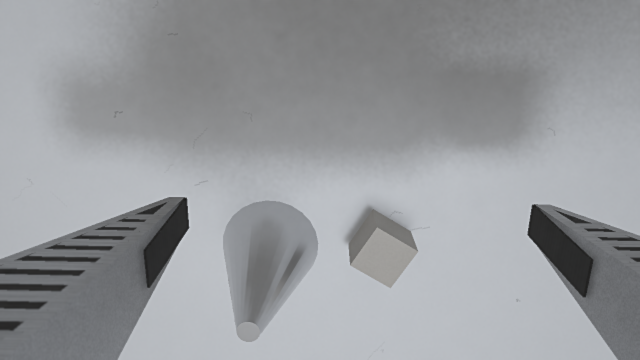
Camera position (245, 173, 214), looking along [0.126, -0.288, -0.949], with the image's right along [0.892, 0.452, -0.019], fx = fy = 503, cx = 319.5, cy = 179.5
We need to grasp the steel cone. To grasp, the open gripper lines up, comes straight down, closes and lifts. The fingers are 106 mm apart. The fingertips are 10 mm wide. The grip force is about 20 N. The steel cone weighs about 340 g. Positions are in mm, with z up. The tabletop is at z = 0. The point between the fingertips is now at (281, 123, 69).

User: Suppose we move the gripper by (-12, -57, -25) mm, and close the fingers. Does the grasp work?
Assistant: Yes

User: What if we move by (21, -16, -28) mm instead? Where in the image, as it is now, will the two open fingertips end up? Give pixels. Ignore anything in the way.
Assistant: (243, 243) and (524, 249)

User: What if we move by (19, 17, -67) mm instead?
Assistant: (284, 140) and (530, 144)
